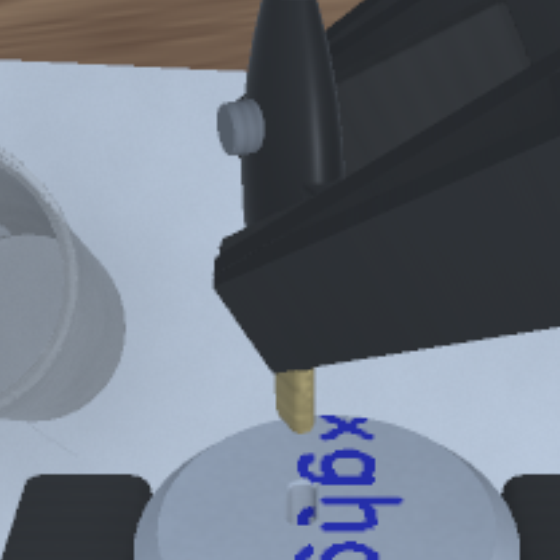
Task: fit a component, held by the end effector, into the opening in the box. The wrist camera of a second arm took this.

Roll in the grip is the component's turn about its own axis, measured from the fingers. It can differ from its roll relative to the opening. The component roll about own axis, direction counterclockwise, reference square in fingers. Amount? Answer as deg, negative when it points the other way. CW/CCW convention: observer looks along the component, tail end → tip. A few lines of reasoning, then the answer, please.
Across its tip, its midline runs from (286, 423) to (303, 419)
Square in the fingers, that would run from (285, 421) to (304, 421)
So it's rolled about 26° counterclockwise
Answer: 26
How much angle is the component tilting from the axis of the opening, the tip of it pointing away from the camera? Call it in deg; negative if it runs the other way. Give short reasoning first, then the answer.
If it were straight, the component would be seen about 51° from end-on
It's seen about 61° from end-on
Its tail end leans 61 - 51 = 10° away from the camera, so its tip points towards the camera
Answer: -10
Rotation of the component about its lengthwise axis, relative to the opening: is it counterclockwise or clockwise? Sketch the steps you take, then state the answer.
Across its tip, its midline runs from (286, 423) to (303, 419)
Matched to the opening, that would run from (285, 421) to (304, 421)
So it's rolled about 26° counterclockwise
Answer: counterclockwise
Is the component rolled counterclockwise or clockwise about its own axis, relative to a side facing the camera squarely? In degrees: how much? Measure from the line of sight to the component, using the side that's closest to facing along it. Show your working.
Across its tip, its midline runs from (286, 423) to (303, 419)
Square to the camera, that would run from (285, 421) to (304, 421)
So it's rolled about 24° counterclockwise
Answer: 24° counterclockwise
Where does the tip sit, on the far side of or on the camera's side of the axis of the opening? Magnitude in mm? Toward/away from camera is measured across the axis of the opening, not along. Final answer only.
0.5 mm to the far side
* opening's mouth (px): (302, 502)
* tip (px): (295, 421)
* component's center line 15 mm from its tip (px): (292, 203)
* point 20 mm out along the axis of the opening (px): (297, 255)
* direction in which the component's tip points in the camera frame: [0.00, 0.80, 0.60]
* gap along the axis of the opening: 6.9 mm
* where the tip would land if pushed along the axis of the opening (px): (296, 498)
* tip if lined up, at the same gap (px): (300, 426)
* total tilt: 10°
